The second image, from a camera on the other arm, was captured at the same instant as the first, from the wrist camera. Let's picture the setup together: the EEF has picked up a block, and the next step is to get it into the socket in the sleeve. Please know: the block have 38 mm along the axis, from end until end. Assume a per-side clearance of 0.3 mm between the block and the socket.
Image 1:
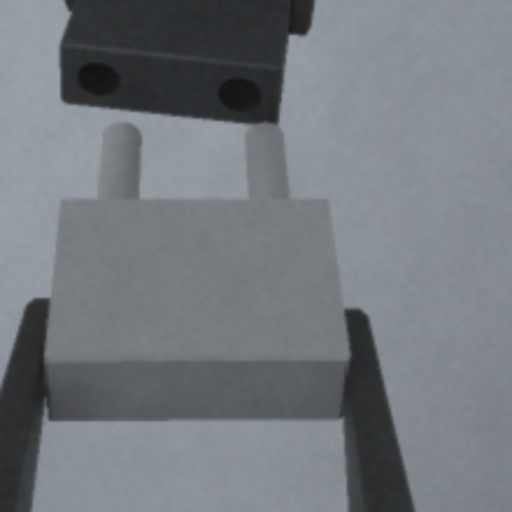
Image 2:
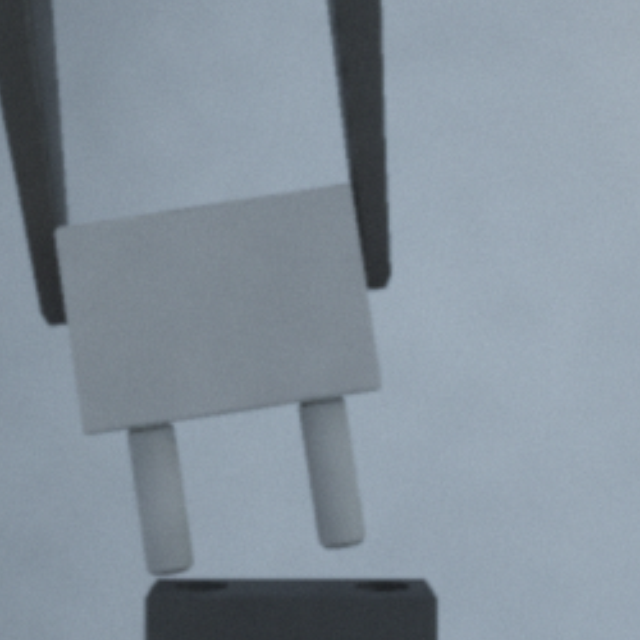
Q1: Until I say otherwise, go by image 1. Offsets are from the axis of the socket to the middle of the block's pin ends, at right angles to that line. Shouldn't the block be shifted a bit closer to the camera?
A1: Yes
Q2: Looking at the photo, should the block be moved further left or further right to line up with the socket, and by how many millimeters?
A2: Further left, 4.4 mm
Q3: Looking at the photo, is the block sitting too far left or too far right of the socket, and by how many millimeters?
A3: Too far right, 4.4 mm
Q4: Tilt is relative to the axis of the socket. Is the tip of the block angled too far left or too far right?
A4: Too far left
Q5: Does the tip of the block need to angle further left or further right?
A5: Further right
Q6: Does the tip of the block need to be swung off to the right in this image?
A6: Yes.
